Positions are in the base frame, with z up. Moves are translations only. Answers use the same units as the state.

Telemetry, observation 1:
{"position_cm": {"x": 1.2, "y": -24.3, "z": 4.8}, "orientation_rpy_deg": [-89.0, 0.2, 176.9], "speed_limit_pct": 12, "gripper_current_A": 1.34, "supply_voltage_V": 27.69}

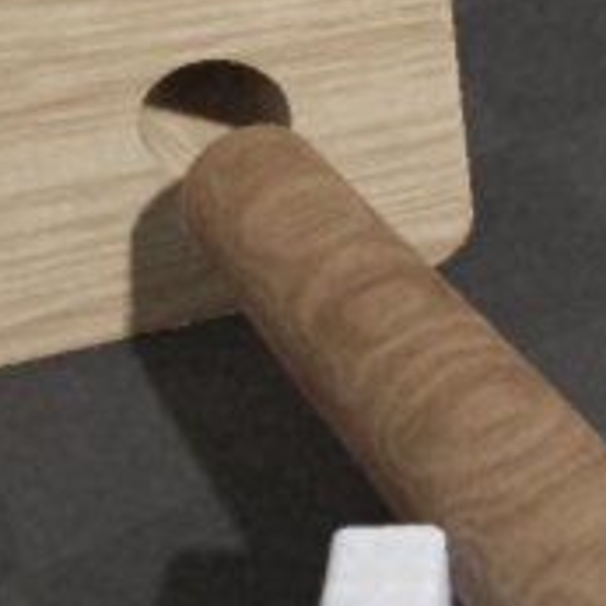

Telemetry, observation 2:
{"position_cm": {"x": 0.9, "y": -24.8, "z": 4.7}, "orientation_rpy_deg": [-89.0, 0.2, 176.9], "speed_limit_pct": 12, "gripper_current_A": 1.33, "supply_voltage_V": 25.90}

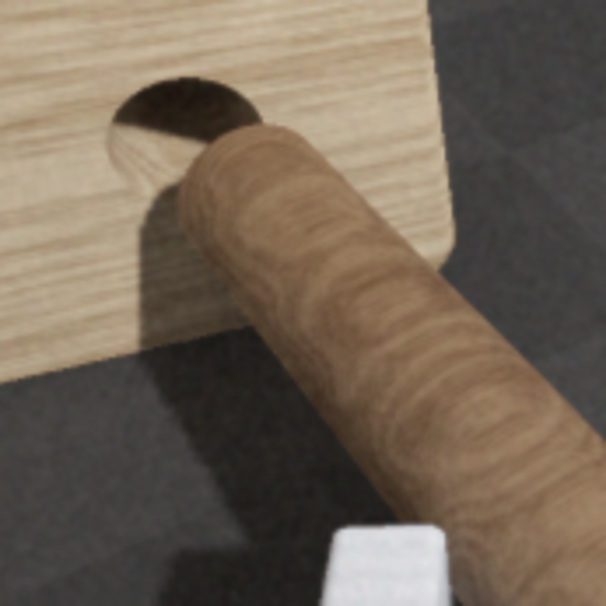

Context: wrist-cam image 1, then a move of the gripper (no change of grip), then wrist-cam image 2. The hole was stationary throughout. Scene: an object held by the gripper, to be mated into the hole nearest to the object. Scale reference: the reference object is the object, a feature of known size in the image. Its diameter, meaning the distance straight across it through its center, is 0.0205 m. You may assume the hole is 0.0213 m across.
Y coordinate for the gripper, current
-24.8 cm
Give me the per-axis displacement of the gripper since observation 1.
{"x": -0.3, "y": -0.5, "z": -0.1}
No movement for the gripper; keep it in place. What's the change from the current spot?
{"x": 0.0, "y": 0.0, "z": 0.0}
